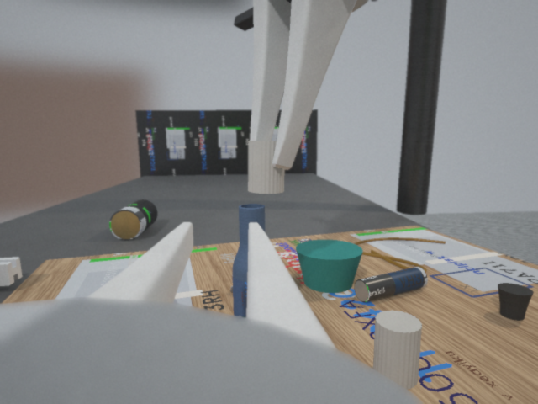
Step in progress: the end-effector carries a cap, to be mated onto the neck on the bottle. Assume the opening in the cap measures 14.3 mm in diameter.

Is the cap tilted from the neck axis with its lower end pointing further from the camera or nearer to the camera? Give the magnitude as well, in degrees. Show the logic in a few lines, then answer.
If it were straight, the cap would be seen about 82° from end-on
It's seen about 81° from end-on
Its top leans 82 - 81 = 1° nearer to the camera, so its lower end points further from the camera
Answer: 1 degree further

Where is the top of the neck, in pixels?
(251,206)

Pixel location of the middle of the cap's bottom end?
(266,190)

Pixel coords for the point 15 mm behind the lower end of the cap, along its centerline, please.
(266,161)

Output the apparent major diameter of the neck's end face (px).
26

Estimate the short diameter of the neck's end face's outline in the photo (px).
5

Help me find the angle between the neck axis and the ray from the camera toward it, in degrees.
79

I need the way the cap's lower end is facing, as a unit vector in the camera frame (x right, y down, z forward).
[-0.02, 0.98, 0.18]

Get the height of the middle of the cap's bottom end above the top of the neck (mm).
6.3

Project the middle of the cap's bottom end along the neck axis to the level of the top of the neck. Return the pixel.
(266,203)
